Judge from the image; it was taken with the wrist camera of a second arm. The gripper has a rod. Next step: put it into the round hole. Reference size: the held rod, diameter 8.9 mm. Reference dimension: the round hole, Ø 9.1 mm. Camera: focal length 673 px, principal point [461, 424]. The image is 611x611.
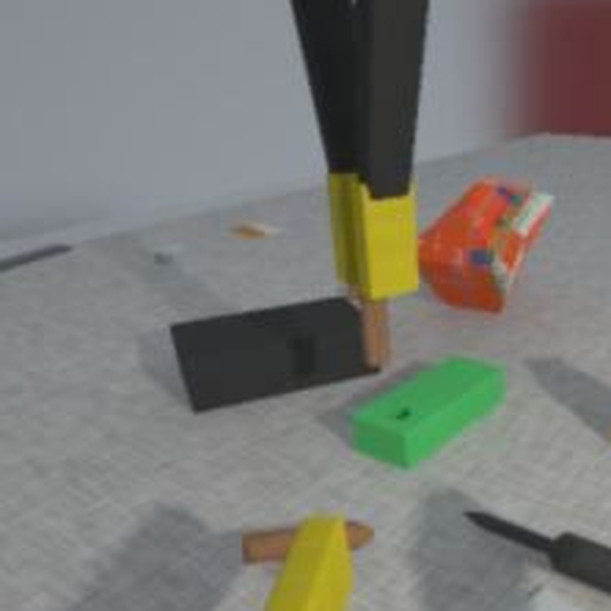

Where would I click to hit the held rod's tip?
[377, 361]
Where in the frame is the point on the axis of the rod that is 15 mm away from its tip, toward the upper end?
[374, 320]
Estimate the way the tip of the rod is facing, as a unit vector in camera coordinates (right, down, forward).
[0.01, 0.87, 0.50]
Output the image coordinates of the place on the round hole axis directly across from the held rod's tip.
[394, 363]
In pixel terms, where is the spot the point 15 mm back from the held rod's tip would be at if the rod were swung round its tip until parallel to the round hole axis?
[374, 320]
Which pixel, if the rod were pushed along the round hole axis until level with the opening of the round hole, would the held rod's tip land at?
[382, 411]
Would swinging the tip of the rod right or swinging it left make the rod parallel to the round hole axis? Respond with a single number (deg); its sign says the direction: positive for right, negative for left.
0
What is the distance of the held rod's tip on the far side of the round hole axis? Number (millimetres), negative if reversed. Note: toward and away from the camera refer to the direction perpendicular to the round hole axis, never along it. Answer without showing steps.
+2.0
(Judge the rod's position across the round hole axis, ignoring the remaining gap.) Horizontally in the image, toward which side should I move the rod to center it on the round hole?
The right.
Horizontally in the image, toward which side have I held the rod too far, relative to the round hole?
The left.
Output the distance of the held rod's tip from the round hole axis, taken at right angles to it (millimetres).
5.9
